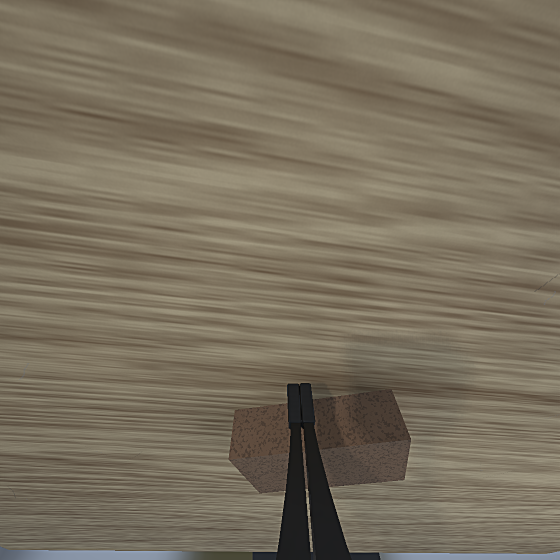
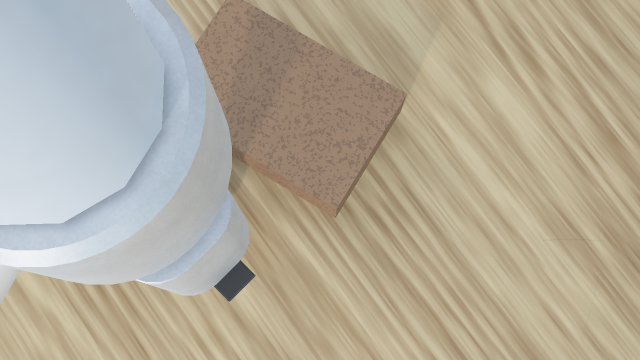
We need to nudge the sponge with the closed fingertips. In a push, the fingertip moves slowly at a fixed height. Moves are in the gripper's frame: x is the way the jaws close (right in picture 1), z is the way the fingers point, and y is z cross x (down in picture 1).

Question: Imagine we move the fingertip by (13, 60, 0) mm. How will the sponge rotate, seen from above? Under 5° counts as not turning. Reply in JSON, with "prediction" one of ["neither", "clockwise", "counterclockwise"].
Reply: {"prediction": "neither"}
